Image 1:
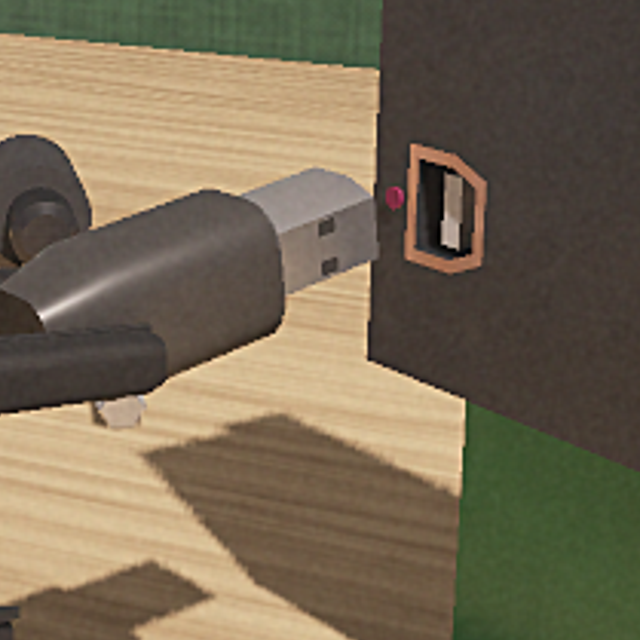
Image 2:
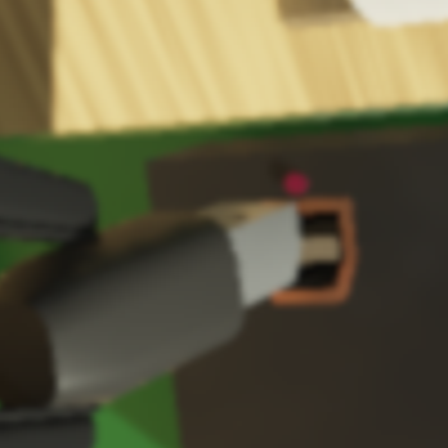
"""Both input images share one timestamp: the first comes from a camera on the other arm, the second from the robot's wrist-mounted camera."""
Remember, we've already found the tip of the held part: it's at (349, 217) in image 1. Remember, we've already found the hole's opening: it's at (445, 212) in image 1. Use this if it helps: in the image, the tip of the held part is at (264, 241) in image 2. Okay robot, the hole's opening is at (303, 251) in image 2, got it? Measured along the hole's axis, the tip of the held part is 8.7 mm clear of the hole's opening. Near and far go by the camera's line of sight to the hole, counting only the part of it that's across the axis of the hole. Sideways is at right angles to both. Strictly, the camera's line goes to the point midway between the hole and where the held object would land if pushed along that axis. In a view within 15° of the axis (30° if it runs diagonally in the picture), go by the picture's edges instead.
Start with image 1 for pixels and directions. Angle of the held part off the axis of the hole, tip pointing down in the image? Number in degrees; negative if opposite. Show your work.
Tip at (349, 217)
20 mm back along its center line: (166, 289)
If it were straight, that would be at (156, 246)
The difference has a component of 44.2 px down in the image
At about 12.36 px/mm, that's 44.2 / 12.36 = 3.6 mm
Its back end leans asin(3.6 / 20) = 10° that way, so its tip points up in the image
Answer: -10
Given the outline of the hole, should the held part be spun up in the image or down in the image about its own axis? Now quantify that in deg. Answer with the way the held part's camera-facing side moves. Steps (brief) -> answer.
Across its tip, its midline runs from (345, 173) to (352, 260)
Matched to the hole, that would run from (345, 173) to (353, 260)
So it's rolled about 1° down in the image
Answer: up, 1°
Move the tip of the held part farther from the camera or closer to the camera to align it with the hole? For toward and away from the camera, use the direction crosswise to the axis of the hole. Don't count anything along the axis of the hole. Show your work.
Image 1: tip at (349, 217), hole at (445, 212)
Image 2: tip at (264, 241), hole at (303, 251)
Let g be the gap along the axis, d the offset away from image 1's camera, and s the offset downward in image 1
s ≈ -0.8 mm
In image 1 it looks 8.2 mm out along the axis: 0.76 g + 0.65 d = 8.2
In image 2 it looks -2.4 mm across the axis (down is positive): -1.0 d - 0.08 s = -2.4
Solving: g = 8.7 mm, d = 2.5 mm
Answer: closer
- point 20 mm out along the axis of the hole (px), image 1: (261, 241)
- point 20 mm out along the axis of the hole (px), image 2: (212, 296)
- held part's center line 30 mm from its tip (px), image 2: (47, 338)
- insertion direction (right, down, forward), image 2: [0.44, -0.23, 0.87]
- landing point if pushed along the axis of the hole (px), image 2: (301, 224)
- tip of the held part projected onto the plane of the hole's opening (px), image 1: (425, 205)
